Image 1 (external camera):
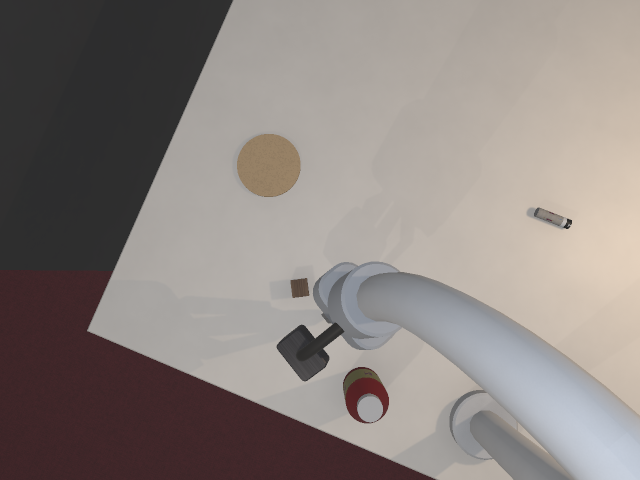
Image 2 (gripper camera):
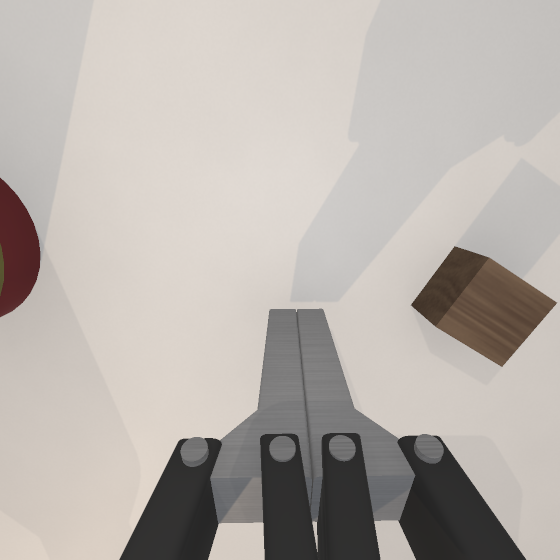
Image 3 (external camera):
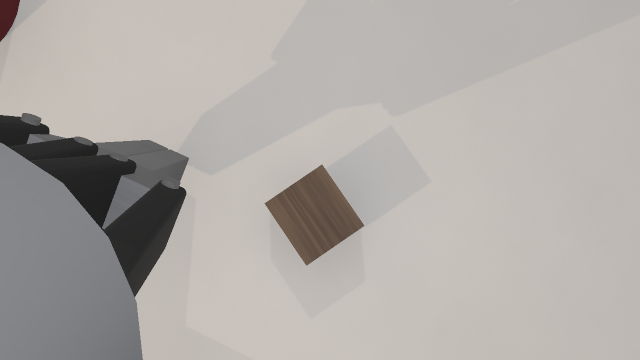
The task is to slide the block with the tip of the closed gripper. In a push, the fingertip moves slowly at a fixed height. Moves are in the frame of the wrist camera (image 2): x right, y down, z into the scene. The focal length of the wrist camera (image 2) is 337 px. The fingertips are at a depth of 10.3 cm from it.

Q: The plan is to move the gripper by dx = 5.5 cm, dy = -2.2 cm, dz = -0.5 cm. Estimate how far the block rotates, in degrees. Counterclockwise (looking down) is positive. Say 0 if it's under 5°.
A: -29
